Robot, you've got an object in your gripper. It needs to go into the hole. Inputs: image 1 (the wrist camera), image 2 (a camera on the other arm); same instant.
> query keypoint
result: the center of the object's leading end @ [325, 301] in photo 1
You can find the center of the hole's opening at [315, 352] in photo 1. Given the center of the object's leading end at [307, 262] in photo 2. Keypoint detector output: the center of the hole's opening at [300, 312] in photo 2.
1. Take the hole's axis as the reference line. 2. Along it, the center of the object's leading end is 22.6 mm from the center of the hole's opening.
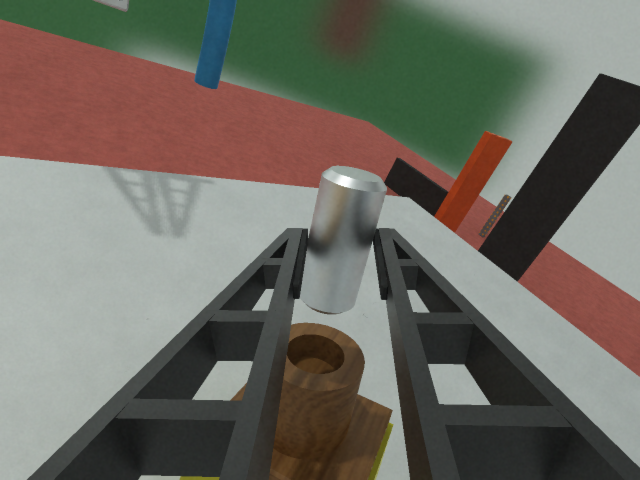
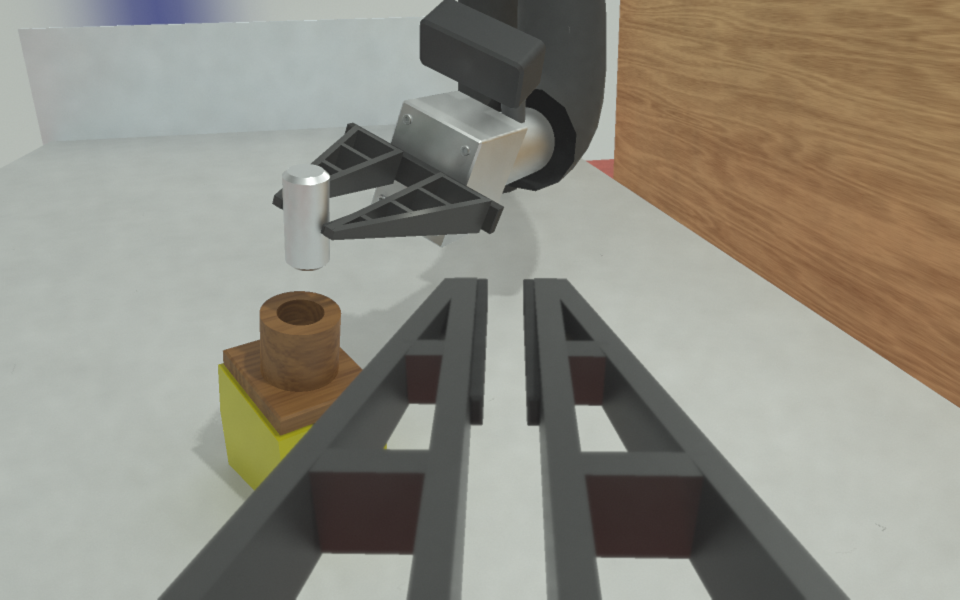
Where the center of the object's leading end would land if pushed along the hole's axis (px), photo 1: [313, 359]
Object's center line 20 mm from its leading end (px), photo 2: [306, 218]
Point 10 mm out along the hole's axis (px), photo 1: [320, 328]
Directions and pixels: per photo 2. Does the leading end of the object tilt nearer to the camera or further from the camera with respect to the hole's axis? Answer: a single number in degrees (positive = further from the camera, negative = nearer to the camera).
-1.4
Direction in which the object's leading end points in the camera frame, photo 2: [-0.09, 0.85, 0.51]
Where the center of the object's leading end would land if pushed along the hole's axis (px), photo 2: [306, 309]
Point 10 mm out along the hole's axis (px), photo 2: [300, 292]
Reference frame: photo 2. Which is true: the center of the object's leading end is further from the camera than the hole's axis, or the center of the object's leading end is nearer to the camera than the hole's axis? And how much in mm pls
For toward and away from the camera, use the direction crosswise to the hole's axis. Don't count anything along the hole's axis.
3 mm further
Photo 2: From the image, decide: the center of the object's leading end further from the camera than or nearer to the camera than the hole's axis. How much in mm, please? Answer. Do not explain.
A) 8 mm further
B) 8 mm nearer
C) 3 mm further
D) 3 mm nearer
C
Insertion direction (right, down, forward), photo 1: [-0.17, 0.91, 0.38]
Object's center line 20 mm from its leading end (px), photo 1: [339, 242]
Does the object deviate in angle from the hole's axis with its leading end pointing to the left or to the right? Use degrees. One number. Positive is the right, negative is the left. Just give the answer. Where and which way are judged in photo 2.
+2.0
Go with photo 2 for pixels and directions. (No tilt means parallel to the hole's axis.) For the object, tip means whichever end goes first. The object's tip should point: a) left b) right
a
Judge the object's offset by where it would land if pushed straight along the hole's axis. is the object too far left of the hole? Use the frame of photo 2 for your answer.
no
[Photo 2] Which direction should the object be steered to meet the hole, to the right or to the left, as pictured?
It should be steered to the left.
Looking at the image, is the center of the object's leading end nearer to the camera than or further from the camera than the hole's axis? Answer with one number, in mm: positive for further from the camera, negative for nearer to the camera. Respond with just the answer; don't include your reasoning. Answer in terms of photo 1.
-4
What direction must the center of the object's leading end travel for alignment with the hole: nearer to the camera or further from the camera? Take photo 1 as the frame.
Further
